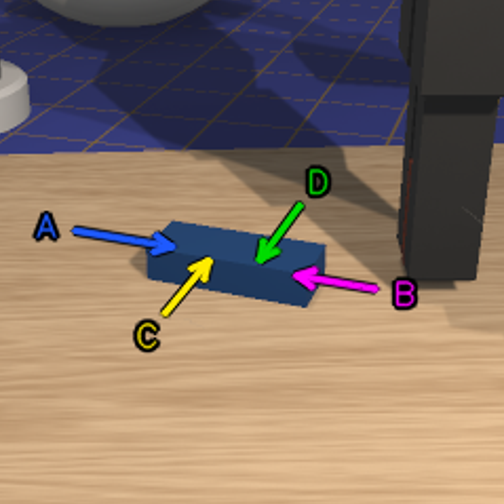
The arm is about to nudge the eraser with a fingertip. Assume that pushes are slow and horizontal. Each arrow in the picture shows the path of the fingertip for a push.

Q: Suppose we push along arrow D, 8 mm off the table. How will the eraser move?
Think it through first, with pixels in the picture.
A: The push goes from (300, 205) to (260, 259).
In the picture, it goes mostly down.
The center of mass is at (235, 262). Projected to the push's height, it's at (235, 256).
The push's line passes right of the center of mass.
Pushing down, right of the center of mass, turns it clockwise.
Answer: It slides, and turns clockwise by about 40° (seen from above).
